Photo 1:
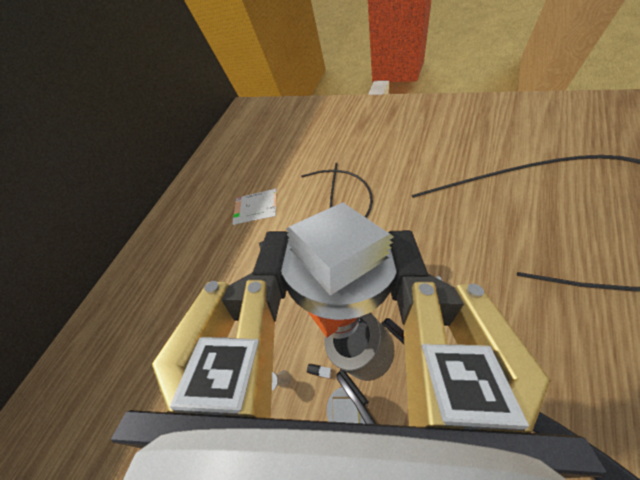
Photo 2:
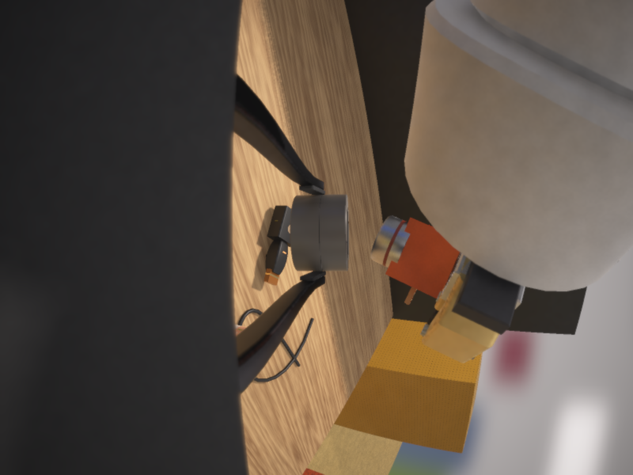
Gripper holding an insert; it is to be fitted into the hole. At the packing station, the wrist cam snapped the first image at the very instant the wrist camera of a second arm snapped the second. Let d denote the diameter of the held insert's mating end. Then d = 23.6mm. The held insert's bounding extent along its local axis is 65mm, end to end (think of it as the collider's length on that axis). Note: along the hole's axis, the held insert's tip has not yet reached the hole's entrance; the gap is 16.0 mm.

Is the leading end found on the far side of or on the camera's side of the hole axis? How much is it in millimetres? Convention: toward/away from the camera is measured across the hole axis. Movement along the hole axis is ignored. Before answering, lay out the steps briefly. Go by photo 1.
Photo 1: leading end at (337, 318), hole at (350, 335)
Photo 2: leading end at (381, 237), hole at (347, 232)
Let g be the gap along the axis, d the offset away from photo 1's camera, and s the offset downward in photo 1
s ≈ -2.8 mm
In photo 1 it looks 10.7 mm out along the axis: 0.54 g + 0.84 d + 0.02 s = 10.7
In photo 2 it looks 16.1 mm out along the axis: 1.0 g + 0.03 d = 16.1
Solving: g = 16.0 mm, d = 2.5 mm
So: far side, 2.5 mm

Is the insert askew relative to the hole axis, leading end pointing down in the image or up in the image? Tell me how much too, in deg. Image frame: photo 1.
down, 22°

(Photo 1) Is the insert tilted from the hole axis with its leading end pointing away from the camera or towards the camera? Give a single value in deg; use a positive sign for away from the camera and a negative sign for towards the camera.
19

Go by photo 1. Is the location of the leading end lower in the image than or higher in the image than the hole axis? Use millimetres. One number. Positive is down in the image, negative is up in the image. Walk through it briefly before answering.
Leading end at (337, 318), hole at (350, 335)
Gap along the axis ≈ 16.0 mm
Pushed straight in, it lands at (350, 329)
Its miss has a component of 4.9 px up in the image
Scale that way ≈ 1.72 px/mm
Offset = 4.9 / 1.72 = 2.8 mm
So: -2.8
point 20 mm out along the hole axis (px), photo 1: (334, 322)
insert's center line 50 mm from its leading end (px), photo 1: (337, 257)
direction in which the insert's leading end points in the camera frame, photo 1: [0.05, 0.74, 0.67]
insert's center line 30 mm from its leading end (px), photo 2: (437, 263)
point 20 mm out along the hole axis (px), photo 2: (389, 232)
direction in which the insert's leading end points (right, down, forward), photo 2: [-0.85, -0.40, 0.35]
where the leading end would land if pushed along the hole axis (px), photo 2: (348, 237)
